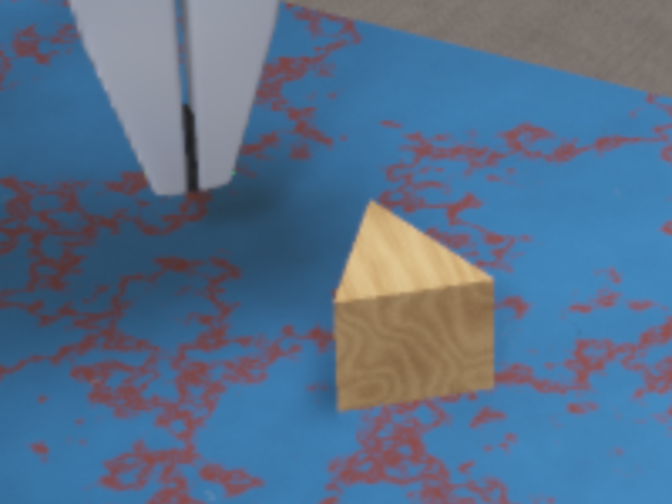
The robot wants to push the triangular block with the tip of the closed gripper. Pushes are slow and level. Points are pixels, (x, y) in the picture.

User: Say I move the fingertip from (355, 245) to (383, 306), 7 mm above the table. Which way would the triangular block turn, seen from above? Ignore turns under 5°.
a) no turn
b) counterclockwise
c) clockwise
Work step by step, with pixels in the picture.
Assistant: In the picture, it goes mostly down.
The center of mass is at (400, 313). Projected to the push's height, it's at (400, 342).
The push's line passes through the center of mass.
Pushing down, through the center of mass, slides it with almost no turn.
Answer: a
